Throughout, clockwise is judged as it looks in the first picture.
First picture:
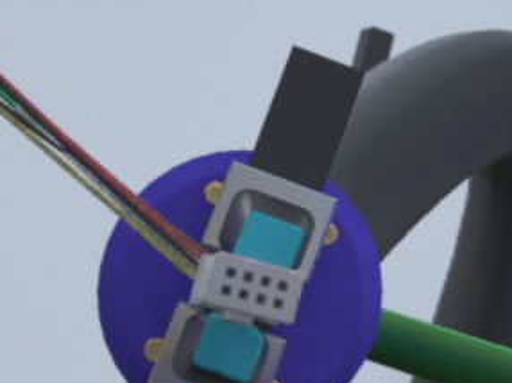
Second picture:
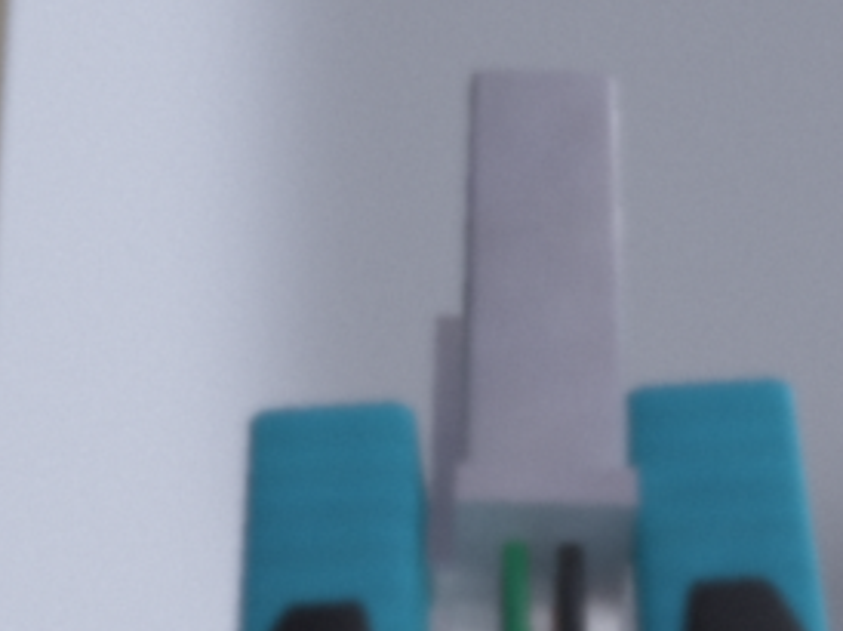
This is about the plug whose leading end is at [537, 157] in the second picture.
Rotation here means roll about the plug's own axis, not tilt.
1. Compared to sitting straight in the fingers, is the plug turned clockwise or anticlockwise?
anticlockwise
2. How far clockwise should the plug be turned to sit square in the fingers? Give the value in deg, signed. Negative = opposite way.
6
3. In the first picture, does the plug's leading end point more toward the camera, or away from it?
toward
